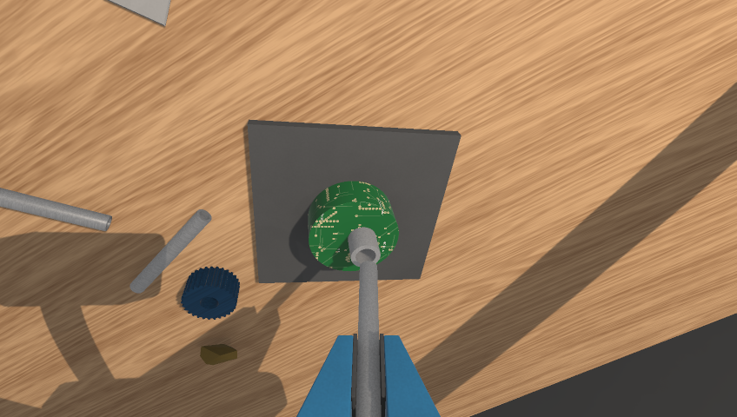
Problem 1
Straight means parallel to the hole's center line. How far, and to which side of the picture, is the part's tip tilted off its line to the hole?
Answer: 8.6° to the right
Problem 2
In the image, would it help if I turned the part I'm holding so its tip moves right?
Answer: No
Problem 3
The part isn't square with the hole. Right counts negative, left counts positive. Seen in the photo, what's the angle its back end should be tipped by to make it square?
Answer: -8.6°
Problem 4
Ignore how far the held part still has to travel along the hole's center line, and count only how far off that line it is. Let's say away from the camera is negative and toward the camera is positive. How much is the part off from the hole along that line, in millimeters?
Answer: +1.2 mm
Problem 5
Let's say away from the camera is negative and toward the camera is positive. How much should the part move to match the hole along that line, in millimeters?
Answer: -1.2 mm
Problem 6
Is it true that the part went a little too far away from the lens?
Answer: No
